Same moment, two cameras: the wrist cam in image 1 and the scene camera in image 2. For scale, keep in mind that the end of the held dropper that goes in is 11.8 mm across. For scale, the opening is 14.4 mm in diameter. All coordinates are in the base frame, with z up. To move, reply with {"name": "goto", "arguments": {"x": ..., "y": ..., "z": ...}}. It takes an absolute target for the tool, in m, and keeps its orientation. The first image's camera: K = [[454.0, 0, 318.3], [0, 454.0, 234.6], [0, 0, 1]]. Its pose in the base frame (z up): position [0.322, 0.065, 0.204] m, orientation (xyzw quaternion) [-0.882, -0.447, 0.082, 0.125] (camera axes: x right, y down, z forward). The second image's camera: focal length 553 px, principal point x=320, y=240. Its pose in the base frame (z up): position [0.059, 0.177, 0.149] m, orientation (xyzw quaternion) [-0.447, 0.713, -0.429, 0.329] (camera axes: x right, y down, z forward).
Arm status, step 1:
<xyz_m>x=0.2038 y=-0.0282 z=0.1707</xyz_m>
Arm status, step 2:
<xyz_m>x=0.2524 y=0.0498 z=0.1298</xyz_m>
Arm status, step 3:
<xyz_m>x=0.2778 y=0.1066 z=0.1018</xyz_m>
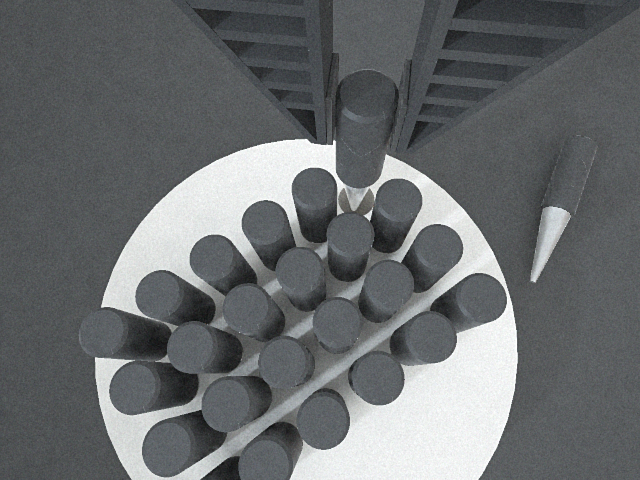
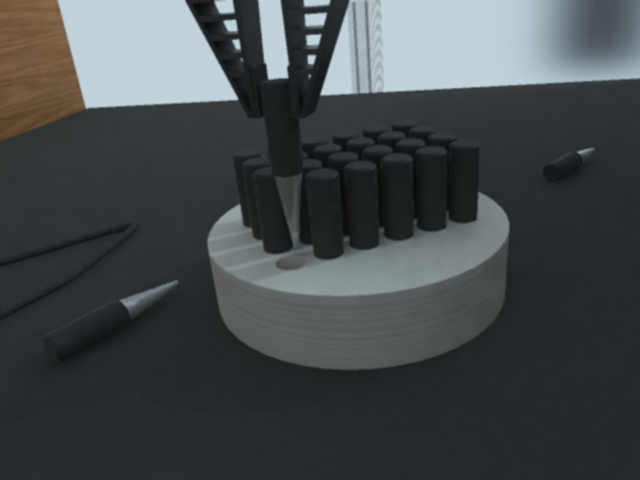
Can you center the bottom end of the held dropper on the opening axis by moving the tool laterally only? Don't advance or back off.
{"name": "goto", "arguments": {"x": 0.2740, "y": 0.1110, "z": 0.1018}}
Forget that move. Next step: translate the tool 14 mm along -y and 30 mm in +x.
{"name": "goto", "arguments": {"x": 0.3078, "y": 0.0926, "z": 0.1018}}
